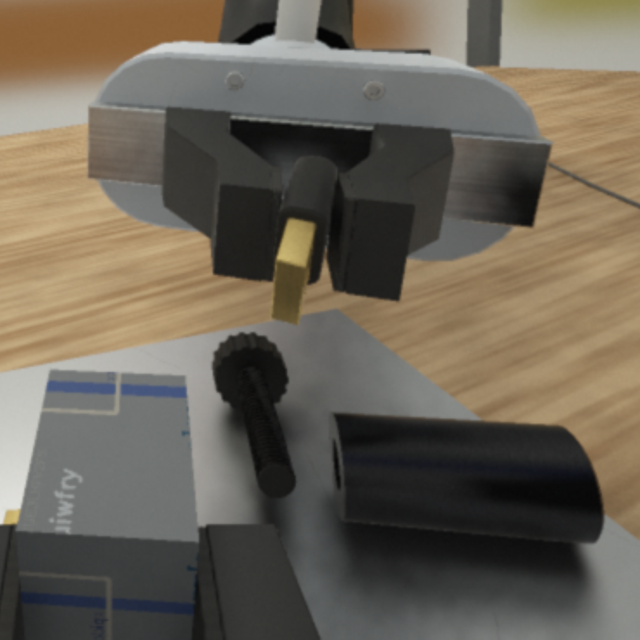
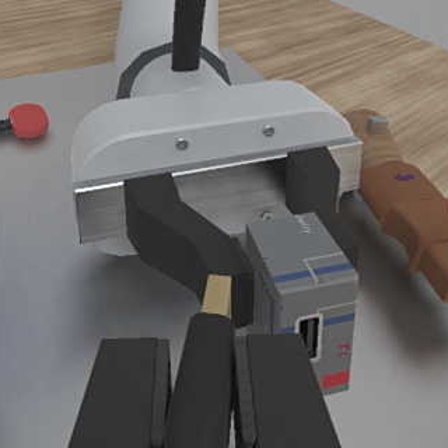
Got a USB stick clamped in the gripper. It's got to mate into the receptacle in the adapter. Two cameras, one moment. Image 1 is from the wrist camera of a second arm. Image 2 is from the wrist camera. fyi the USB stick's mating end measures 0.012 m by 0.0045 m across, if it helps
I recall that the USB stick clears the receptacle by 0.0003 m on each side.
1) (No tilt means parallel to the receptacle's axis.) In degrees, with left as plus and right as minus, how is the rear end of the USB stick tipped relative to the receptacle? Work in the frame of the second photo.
+17°
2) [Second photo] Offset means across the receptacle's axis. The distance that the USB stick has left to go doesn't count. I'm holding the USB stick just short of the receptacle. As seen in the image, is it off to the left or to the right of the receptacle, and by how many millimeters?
To the left, 14.6 mm
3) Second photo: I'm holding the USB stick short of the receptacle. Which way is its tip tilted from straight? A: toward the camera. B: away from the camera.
B
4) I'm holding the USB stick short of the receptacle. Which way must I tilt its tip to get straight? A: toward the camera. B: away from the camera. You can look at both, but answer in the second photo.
A
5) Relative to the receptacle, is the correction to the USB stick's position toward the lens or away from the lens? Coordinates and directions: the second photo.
Away from the lens
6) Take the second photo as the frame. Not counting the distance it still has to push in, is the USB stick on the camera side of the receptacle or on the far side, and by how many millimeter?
On the camera side, 30.6 mm.
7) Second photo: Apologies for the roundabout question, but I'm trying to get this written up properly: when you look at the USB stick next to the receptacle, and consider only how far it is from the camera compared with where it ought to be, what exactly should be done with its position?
Move it farther from the camera
